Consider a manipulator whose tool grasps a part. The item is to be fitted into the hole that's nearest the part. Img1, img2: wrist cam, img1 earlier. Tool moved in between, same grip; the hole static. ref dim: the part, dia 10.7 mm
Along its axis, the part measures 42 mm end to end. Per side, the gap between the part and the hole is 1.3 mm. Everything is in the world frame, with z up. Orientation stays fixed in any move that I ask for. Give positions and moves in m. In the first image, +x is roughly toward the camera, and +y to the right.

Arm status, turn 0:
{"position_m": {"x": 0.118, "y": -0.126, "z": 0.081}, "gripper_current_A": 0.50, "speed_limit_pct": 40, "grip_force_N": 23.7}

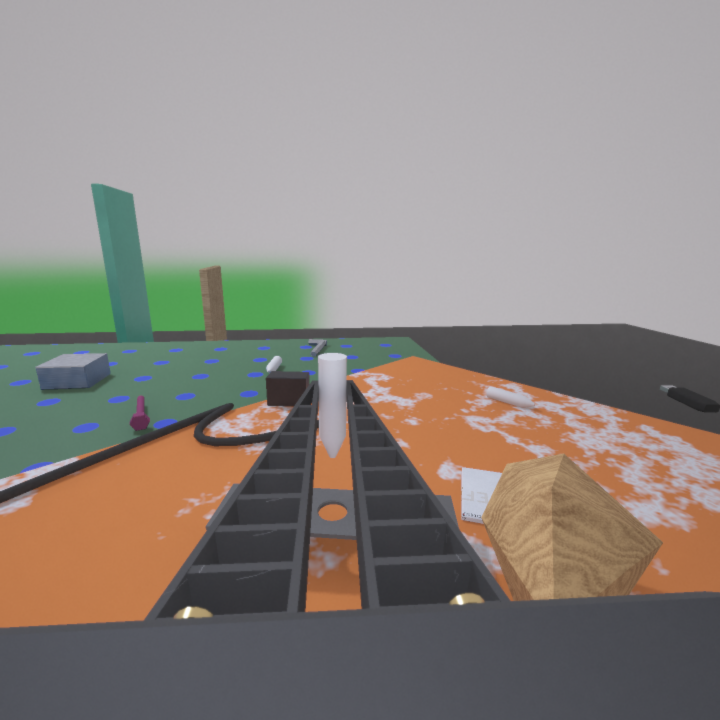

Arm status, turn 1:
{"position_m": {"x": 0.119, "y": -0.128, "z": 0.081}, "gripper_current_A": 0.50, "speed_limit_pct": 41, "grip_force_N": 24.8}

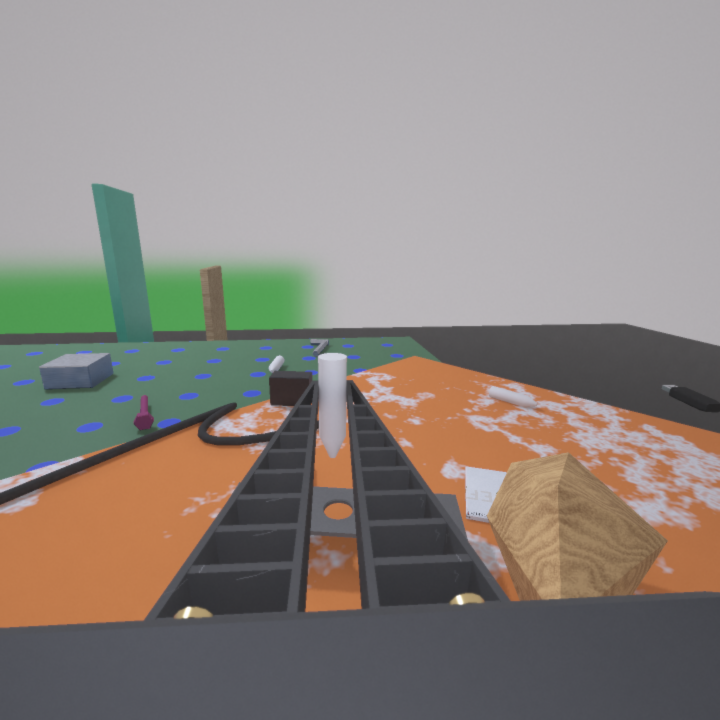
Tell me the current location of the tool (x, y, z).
{"x": 0.119, "y": -0.128, "z": 0.081}
